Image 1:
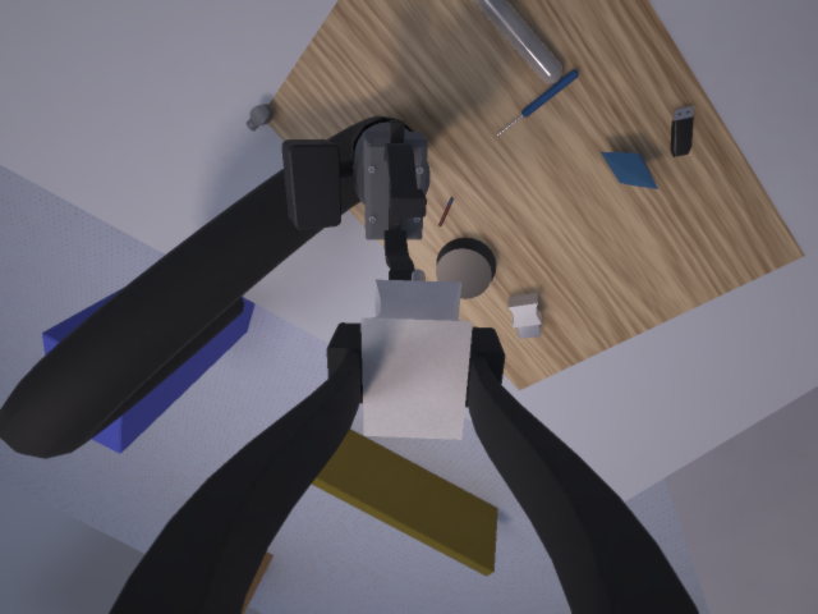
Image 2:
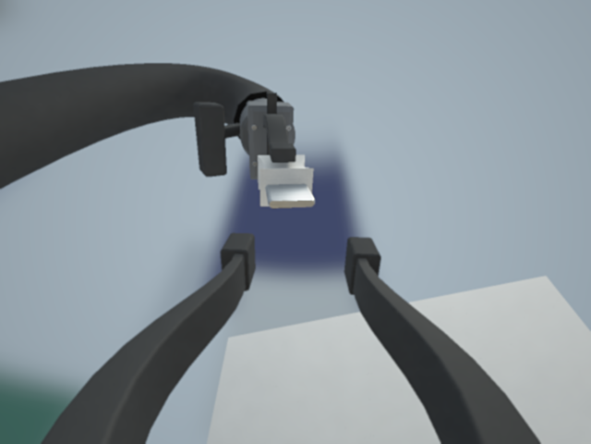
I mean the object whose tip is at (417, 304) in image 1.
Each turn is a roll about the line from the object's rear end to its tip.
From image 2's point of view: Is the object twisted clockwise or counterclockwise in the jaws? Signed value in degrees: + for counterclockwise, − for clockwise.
0

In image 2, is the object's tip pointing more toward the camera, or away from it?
toward
